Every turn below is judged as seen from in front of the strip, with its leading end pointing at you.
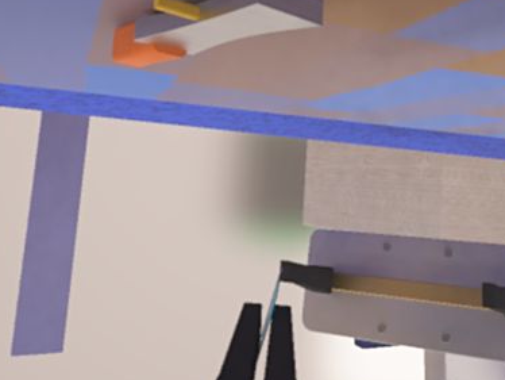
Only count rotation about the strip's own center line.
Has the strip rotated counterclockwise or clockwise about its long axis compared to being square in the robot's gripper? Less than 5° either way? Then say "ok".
Counterclockwise
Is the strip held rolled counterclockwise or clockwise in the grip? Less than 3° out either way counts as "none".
Counterclockwise
